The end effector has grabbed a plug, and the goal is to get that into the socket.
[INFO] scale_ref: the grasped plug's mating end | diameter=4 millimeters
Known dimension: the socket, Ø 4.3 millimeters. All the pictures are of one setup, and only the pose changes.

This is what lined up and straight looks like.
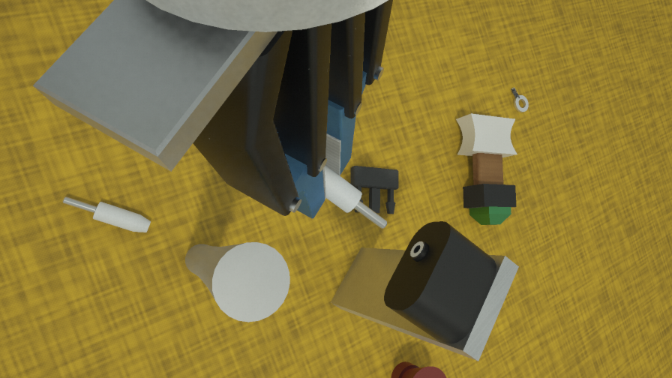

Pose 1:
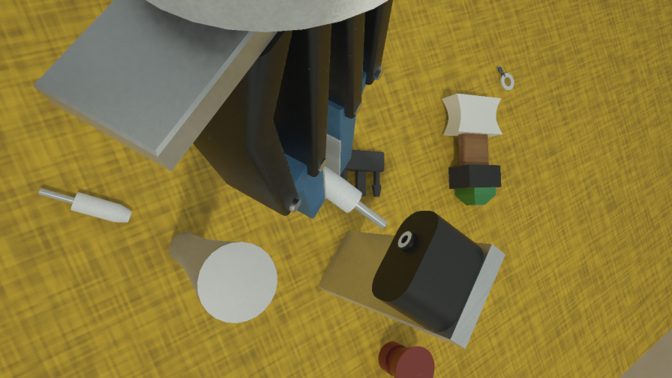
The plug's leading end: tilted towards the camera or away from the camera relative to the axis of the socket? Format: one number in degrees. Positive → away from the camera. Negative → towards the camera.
-4
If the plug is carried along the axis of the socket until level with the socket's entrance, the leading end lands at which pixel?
[404, 239]

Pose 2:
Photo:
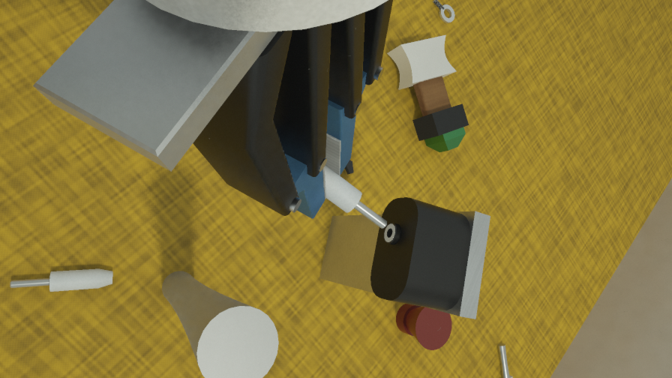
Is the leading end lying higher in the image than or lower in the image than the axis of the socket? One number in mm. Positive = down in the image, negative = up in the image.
-3
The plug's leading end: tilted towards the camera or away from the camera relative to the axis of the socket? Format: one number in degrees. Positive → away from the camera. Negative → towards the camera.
-7
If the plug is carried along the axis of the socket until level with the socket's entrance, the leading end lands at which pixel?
[390, 227]

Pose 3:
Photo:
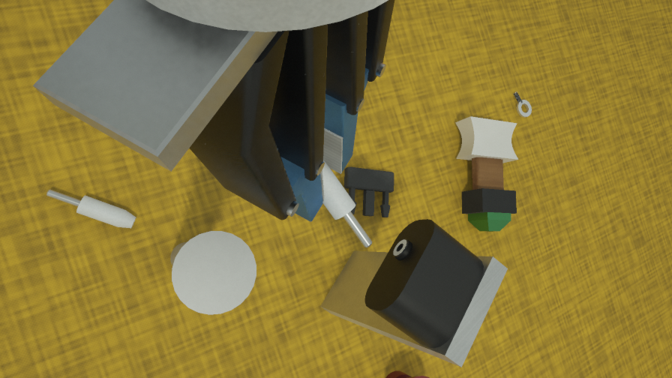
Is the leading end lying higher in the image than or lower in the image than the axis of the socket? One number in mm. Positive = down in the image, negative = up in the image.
7
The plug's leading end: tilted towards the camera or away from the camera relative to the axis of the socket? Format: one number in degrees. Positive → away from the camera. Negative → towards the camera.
-3
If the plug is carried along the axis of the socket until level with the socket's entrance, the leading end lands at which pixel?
[387, 259]

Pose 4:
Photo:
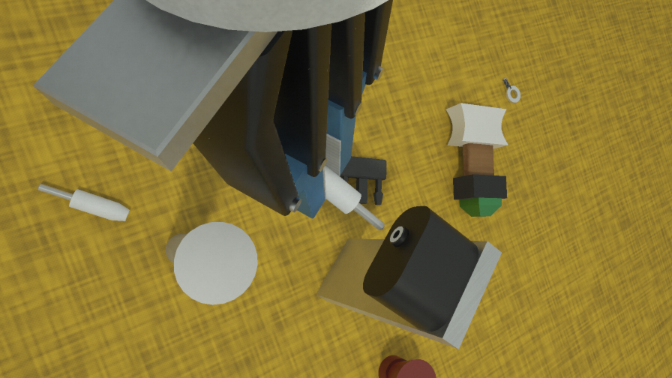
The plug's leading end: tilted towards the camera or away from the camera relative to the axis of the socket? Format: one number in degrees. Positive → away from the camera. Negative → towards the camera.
2
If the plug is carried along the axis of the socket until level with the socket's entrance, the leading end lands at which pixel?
[391, 234]

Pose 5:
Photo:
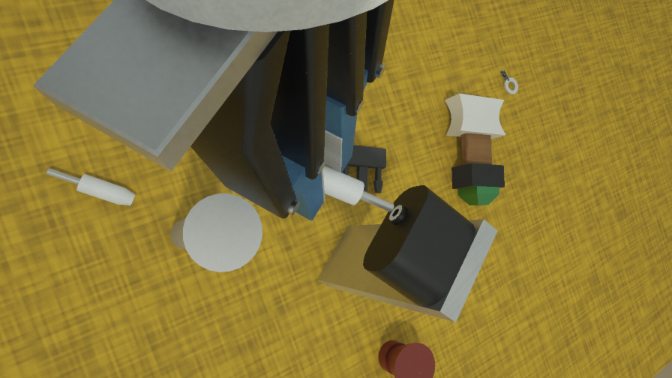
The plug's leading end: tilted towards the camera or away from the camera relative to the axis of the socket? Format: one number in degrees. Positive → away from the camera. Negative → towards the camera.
4
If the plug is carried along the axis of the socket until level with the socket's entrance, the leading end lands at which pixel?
[398, 212]

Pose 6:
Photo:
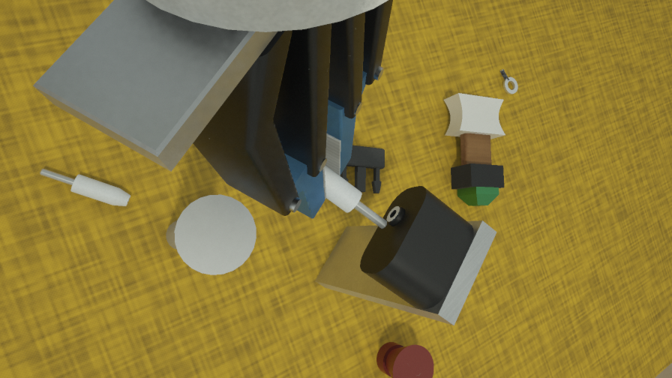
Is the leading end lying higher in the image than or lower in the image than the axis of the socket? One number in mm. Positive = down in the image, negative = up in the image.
6
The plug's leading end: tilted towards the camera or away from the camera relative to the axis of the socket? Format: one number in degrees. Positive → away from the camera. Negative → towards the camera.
0
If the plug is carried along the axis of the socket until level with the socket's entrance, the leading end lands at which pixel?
[386, 226]

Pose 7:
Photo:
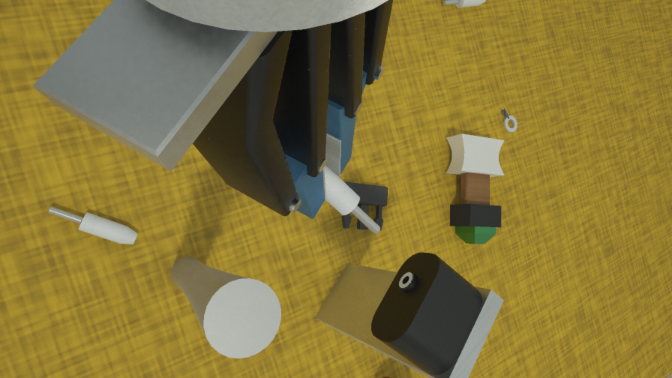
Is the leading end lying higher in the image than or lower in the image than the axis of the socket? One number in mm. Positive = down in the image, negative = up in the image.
-9
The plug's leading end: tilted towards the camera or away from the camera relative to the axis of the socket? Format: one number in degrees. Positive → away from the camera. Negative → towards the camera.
3
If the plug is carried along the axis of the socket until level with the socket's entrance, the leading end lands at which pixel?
[415, 261]
